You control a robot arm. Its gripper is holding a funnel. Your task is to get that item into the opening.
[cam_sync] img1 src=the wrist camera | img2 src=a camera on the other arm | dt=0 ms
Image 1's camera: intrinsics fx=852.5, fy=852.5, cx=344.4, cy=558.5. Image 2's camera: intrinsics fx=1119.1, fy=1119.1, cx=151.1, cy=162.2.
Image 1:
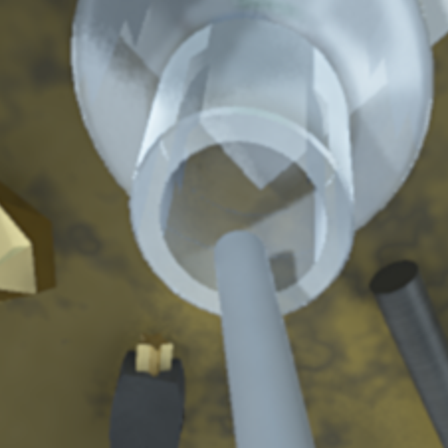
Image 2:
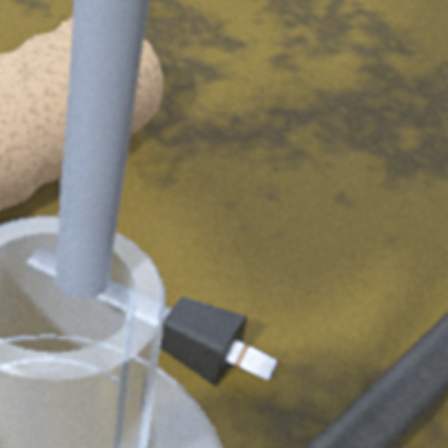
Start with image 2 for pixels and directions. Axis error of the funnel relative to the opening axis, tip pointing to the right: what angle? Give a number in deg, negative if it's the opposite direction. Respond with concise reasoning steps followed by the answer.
Tip at (81, 282)
20 mm back along its center line: (101, 99)
If it were straight, that would be at (92, 119)
The difference has a component of 8.5 px to the right
At about 11.31 px/mm, that's 8.5 / 11.31 = 0.8 mm
Its tail end leans asin(0.8 / 20) = 2° that way, so its tip points to the left
So: -2
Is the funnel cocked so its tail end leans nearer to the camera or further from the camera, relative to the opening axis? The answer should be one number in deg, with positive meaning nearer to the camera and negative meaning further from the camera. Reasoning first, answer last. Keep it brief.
If it were straight, the funnel would be seen about 45° from end-on
It's seen about 55° from end-on
Its tail end leans 55 - 45 = 10° further from the camera, so its tip points nearer to the camera
So: -10
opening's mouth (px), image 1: (243, 225)
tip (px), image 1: (239, 253)
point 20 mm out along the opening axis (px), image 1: (232, 347)
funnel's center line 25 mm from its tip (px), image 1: (273, 435)
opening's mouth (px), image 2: (53, 289)
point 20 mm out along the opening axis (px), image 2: (60, 127)
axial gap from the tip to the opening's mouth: 0.6 mm
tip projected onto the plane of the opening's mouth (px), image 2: (81, 287)
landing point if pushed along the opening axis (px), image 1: (240, 250)
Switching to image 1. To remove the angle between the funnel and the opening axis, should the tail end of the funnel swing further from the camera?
no
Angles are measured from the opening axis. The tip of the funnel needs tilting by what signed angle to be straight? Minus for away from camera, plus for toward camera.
-4°
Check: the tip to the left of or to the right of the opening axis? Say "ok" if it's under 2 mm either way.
ok
